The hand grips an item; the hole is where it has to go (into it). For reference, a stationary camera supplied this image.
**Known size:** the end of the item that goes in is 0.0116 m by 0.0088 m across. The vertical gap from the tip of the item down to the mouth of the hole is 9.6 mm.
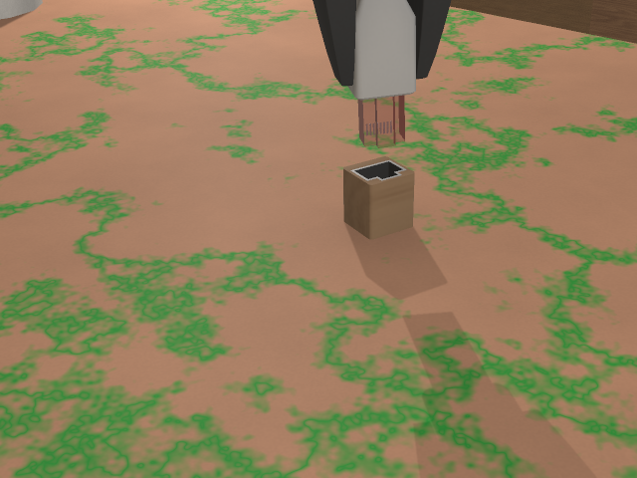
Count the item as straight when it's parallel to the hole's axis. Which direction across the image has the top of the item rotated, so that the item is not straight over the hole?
Left
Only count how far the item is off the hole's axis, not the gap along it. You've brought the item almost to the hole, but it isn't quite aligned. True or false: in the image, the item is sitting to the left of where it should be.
False
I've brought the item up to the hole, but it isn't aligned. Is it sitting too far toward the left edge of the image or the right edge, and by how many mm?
The right edge, 0.9 mm
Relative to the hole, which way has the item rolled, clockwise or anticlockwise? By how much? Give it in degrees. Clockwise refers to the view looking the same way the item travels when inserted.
21 degrees clockwise
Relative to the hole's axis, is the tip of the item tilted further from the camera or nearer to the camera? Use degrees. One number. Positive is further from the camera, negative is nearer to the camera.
1
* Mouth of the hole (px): (378, 170)
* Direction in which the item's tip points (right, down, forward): [0.06, 0.87, 0.49]
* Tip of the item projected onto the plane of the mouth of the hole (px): (381, 171)
